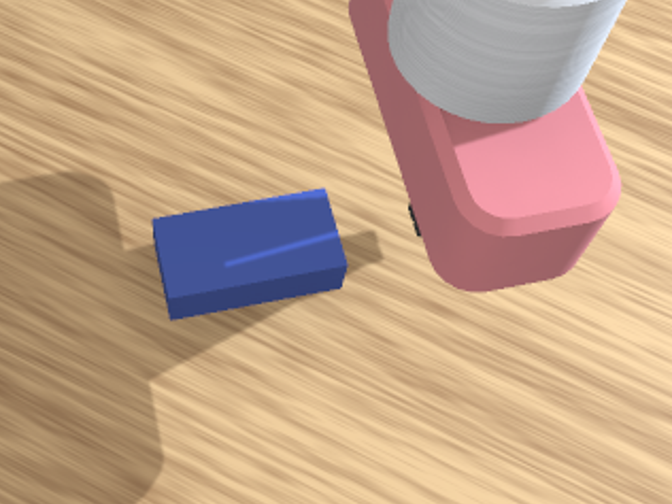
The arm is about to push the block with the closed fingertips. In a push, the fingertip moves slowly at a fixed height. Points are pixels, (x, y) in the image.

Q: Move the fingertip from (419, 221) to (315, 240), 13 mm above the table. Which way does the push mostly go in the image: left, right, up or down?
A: left

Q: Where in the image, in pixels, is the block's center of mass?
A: (247, 254)

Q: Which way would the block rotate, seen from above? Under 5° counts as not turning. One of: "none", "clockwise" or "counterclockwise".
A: none
